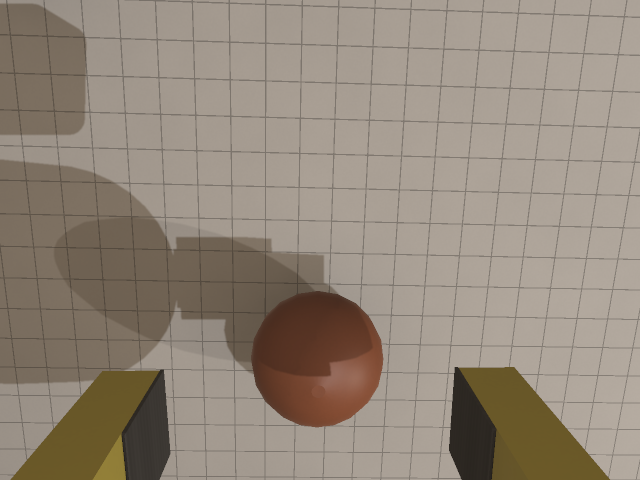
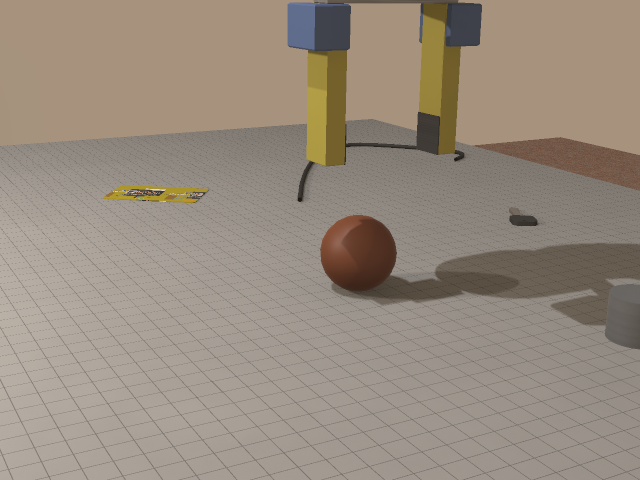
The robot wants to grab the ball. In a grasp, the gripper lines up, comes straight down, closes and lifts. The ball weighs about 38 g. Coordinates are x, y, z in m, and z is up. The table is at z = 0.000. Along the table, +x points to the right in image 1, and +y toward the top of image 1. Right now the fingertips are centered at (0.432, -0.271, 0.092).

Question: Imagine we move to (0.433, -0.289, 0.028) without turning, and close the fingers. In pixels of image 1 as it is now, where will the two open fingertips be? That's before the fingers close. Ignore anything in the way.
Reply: (224, 355) and (404, 353)

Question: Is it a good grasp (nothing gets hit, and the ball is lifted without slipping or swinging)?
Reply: Yes.
